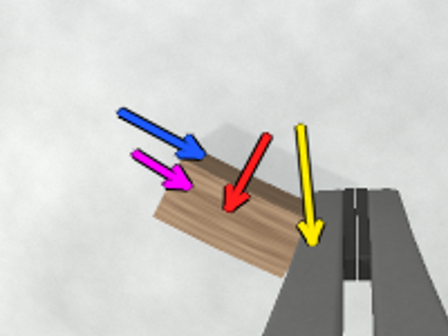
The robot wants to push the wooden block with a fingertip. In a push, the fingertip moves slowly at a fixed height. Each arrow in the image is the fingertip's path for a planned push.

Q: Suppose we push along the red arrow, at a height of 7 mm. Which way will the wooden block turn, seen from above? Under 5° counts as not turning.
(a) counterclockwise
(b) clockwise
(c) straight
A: a
